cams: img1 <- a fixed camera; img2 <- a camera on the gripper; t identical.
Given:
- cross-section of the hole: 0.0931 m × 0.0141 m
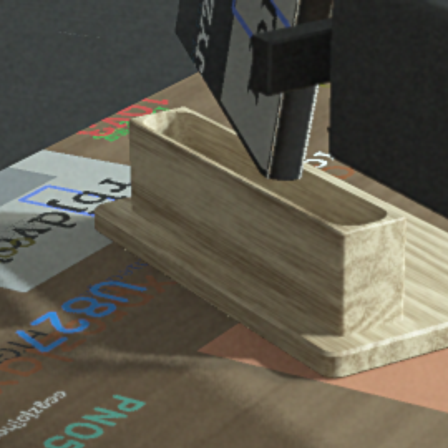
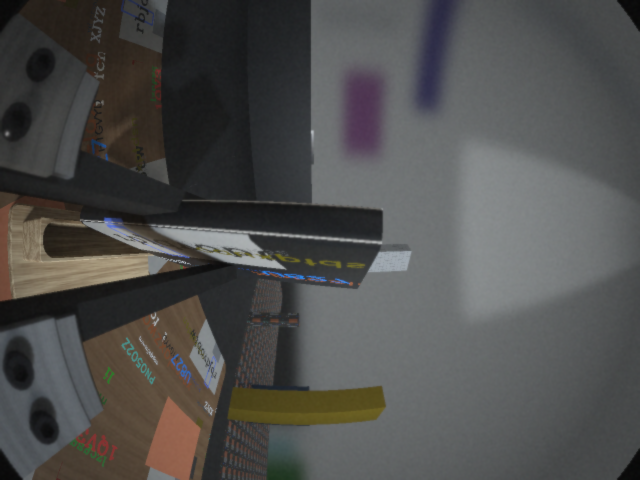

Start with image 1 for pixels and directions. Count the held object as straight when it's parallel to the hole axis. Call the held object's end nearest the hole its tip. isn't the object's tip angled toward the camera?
no
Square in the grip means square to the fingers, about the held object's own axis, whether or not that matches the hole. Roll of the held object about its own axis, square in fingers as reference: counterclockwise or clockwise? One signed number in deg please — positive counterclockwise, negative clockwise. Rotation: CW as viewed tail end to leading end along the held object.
-17
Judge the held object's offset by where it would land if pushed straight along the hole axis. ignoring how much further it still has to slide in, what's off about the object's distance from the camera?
it's too far
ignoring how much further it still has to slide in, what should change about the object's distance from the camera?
make it closer
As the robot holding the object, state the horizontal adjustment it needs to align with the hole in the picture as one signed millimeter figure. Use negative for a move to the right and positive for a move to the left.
-5.1 mm
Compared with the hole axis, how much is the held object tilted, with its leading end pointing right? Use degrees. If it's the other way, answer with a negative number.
-9
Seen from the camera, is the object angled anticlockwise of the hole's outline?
No
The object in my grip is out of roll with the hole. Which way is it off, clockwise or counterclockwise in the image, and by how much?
Clockwise, by 16°.
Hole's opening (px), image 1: [256, 164]
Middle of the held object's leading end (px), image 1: [233, 98]
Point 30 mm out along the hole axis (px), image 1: [255, 38]
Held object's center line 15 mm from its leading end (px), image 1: [243, 38]
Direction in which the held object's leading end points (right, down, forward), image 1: [-0.08, 0.83, 0.55]
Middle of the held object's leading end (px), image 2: [146, 242]
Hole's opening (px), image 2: [117, 241]
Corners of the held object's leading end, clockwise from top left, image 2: [86, 200], [192, 254], [189, 268], [78, 222]
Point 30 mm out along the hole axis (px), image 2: [158, 240]
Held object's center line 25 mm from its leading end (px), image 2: [179, 247]
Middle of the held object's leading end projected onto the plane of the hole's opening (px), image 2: [130, 242]
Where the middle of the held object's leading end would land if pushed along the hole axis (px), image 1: [234, 150]
